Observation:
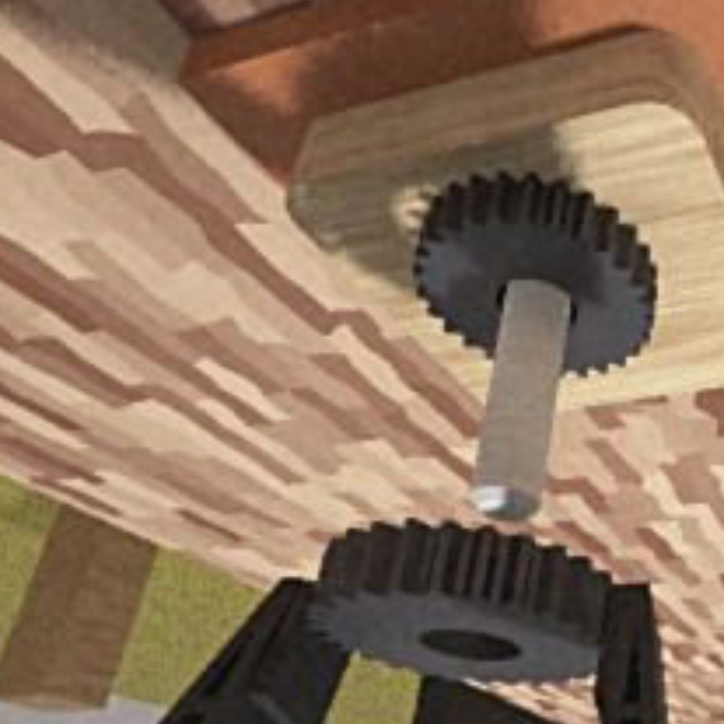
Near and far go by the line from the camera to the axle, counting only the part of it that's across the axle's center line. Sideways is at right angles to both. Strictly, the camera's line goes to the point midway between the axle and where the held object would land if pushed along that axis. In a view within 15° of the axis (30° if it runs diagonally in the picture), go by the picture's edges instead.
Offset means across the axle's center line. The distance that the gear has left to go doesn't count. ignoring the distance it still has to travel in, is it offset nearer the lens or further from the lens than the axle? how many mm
nearer the lens, 6.0 mm
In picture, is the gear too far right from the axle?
No
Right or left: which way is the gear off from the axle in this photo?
It's off to the left.
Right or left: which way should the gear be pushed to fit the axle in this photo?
It should be pushed to the right.
